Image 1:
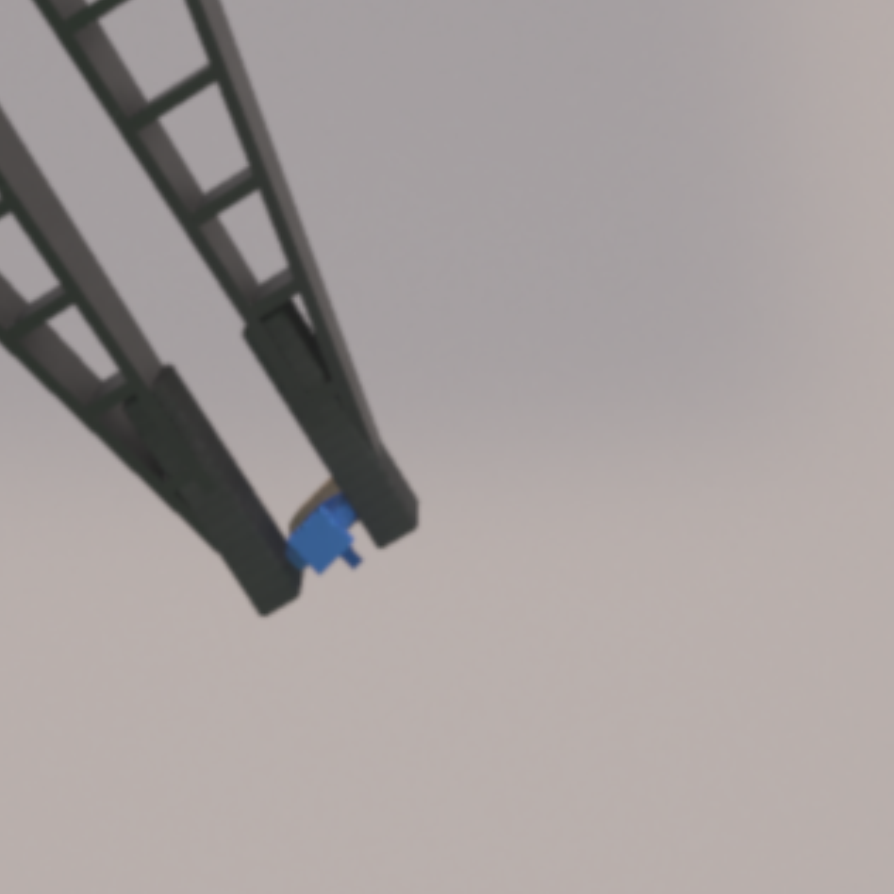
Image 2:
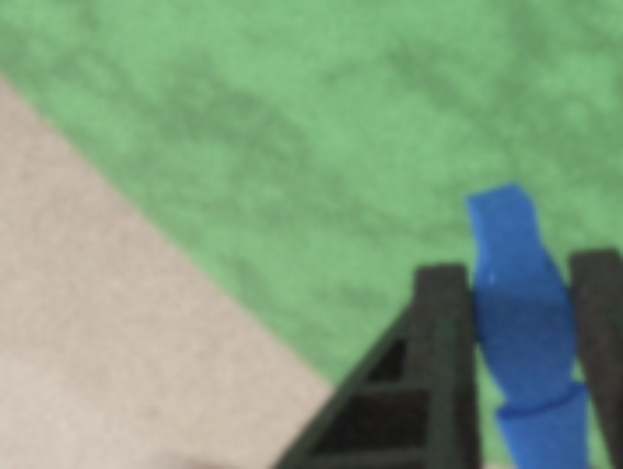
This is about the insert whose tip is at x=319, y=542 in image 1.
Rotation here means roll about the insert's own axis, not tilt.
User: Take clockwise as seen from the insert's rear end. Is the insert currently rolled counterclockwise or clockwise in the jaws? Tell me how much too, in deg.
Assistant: Clockwise, 13°
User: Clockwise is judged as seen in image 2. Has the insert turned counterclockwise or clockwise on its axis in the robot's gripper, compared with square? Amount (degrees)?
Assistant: Counterclockwise, 13°
